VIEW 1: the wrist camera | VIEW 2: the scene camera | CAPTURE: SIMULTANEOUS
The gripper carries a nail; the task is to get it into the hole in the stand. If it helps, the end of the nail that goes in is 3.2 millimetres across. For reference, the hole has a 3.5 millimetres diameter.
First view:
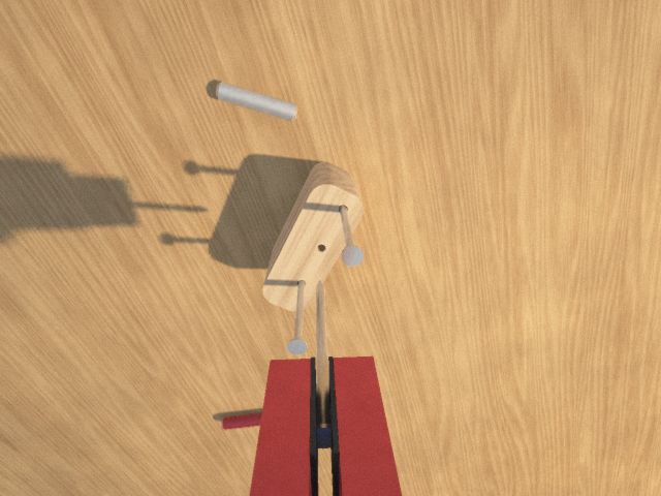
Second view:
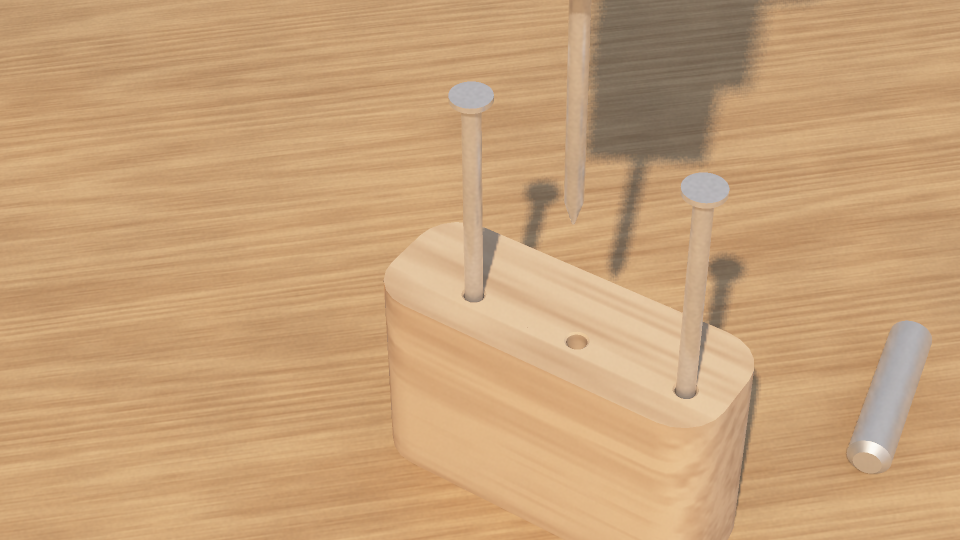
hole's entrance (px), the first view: (321, 248)
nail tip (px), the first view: (319, 280)
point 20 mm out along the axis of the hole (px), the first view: (322, 271)
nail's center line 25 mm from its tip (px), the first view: (321, 322)
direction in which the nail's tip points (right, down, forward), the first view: [-0.04, -0.45, 0.89]
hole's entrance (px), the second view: (576, 340)
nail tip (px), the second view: (573, 223)
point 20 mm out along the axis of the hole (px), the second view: (580, 249)
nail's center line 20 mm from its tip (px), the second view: (576, 122)
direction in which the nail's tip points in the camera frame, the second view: [0.01, 0.74, 0.67]
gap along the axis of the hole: 24.6 mm
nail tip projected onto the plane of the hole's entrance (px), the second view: (569, 336)
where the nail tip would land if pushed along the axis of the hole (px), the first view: (319, 251)
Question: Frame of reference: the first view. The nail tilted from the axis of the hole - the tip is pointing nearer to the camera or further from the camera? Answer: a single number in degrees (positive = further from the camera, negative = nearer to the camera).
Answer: -0.1
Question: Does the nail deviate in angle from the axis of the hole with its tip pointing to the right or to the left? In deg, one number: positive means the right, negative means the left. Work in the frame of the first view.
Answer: -0.3
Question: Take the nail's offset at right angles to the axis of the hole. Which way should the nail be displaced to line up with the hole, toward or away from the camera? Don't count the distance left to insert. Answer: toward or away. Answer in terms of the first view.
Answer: toward
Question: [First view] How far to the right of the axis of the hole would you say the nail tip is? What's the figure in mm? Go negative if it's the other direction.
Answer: -0.9
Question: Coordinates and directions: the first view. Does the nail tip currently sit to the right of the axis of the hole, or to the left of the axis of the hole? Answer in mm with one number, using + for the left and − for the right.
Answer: 0.9
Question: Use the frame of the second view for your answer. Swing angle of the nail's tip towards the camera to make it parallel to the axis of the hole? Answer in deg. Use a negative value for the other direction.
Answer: 0.3
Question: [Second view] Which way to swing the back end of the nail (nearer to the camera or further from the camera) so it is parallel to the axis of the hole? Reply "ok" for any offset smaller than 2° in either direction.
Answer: ok
